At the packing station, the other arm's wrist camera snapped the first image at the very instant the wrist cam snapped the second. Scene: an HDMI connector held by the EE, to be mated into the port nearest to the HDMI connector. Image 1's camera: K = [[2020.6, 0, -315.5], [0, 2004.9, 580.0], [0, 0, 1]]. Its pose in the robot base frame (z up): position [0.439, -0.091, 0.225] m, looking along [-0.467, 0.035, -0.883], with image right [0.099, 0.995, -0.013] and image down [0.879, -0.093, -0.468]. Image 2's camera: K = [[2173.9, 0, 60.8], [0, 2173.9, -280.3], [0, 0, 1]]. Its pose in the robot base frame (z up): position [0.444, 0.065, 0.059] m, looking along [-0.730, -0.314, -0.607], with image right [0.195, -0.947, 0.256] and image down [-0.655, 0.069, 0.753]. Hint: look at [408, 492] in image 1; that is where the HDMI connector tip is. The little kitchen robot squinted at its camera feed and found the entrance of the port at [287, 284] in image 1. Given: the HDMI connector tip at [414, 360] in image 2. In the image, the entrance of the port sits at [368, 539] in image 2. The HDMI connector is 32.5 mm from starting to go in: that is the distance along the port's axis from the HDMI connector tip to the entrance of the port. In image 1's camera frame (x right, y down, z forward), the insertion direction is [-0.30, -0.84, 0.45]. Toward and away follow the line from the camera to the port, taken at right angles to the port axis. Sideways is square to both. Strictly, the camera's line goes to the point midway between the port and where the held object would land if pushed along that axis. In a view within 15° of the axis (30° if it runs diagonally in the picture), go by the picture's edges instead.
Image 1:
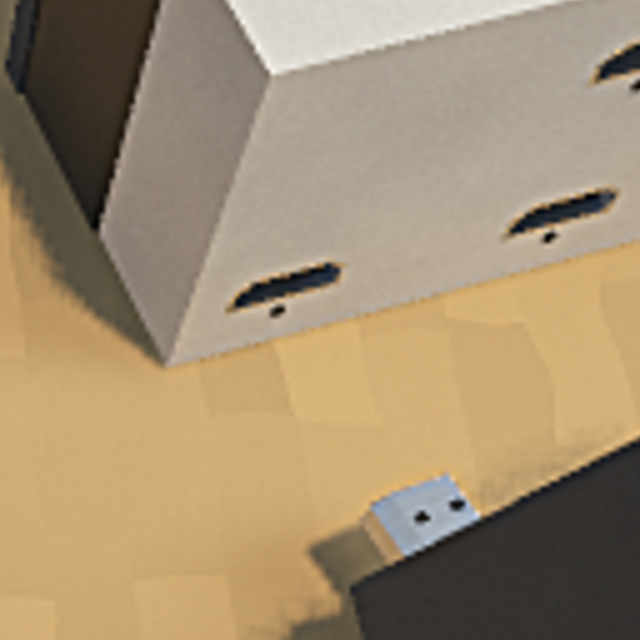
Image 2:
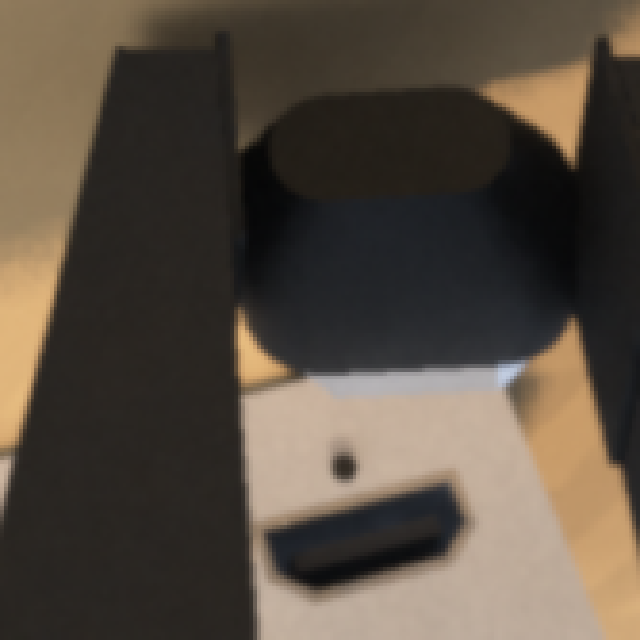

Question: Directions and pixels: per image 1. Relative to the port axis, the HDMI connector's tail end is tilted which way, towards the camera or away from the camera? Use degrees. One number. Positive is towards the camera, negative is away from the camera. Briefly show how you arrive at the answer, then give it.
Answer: If it were straight, the HDMI connector would be seen about 69° from end-on
It's seen about 77° from end-on
Its tail end leans 77 - 69 = 8° away from the camera, so its tip points towards the camera
Final answer: -8

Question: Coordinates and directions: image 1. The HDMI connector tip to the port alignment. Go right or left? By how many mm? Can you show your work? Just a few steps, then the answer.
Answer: Tip at [408, 492], port at [287, 284]
Gap along the axis ≈ 32.5 mm
Pushed straight in, it lands at [292, 285]
Its miss has a component of 3.9 px right
Scale that way ≈ 8.23 px/mm
Offset = 3.9 / 8.23 = 0.5 mm
Final answer: Left, 0.5 mm

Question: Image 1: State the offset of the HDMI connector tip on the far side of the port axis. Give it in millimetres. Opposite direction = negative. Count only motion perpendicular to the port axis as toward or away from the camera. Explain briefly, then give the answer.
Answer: Image 1: tip at [408, 492], port at [287, 284]
Image 2: tip at [414, 360], port at [368, 539]
Let g be the gap along the axis, d the offset away from image 1's camera, and s the offset to the right in image 1
s ≈ 0.5 mm
In image 1 it looks 29.1 mm out along the axis: 0.89 g + 0.46 d = 29.1
In image 2 it looks -0.8 mm across the axis (right is positive): -0.92 d - 0.39 s = -0.8
Solving: g = 32.4 mm, d = 0.7 mm
Final answer: 0.7

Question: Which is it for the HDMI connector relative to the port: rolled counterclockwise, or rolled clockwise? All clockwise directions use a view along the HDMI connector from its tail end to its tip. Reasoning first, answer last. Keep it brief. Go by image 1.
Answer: Across its tip, its midline runs from [397, 502] to [418, 482]
Matched to the port, that would run from [401, 500] to [414, 484]
So it's rolled about 16° clockwise
Final answer: Clockwise

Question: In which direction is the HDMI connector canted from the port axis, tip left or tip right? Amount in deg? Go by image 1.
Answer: Left, 6 degrees

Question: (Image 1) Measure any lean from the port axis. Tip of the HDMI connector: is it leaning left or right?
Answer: Left.
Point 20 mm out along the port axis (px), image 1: [357, 409]
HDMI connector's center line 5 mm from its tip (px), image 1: [432, 525]
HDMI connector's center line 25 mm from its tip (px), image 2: [391, 161]
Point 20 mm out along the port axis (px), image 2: [402, 438]
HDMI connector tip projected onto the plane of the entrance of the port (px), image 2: [357, 537]

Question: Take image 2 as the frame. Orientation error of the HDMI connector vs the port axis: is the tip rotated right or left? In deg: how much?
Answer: Right, 10 degrees

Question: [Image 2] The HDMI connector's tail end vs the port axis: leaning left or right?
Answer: Left
